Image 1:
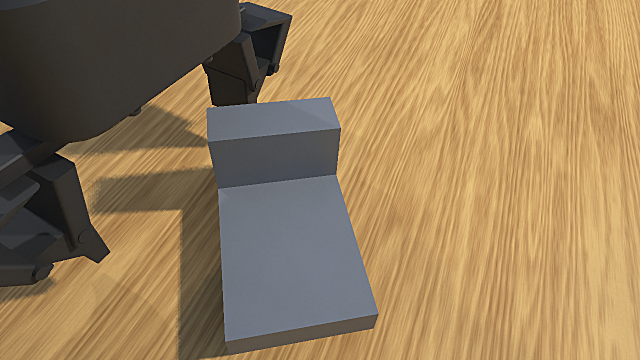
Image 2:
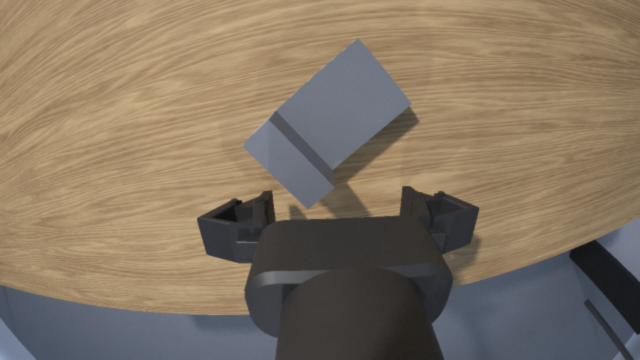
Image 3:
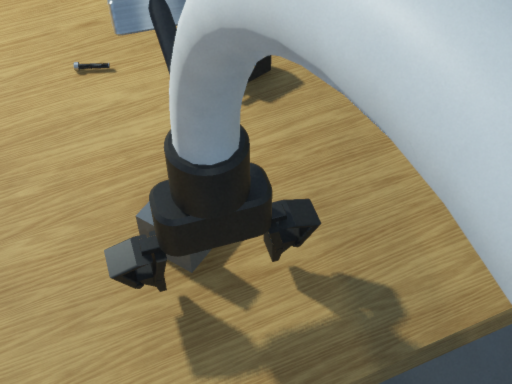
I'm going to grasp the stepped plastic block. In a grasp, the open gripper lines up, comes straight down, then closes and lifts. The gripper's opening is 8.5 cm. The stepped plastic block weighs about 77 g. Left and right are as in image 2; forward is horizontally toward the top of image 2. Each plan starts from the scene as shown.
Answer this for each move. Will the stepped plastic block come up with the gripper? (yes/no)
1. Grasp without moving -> no
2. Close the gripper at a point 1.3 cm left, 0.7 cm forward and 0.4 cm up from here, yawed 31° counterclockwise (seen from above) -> yes
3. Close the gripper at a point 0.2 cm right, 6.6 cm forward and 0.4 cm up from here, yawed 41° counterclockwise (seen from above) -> no
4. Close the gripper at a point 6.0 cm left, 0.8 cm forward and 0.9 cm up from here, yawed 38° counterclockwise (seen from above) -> no
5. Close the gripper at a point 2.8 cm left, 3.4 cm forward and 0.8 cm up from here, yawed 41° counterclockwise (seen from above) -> yes
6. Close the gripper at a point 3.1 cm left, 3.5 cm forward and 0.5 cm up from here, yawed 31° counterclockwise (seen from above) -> yes
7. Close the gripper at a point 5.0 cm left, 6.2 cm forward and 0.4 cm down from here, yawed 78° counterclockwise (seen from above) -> no
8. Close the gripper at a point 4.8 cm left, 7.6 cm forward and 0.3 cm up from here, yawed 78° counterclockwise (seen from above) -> no
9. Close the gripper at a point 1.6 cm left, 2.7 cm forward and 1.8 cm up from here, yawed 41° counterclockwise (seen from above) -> yes
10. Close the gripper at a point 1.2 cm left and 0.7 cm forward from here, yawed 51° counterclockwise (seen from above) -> yes
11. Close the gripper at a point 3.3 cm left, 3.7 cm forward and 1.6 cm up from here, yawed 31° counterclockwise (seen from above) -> yes
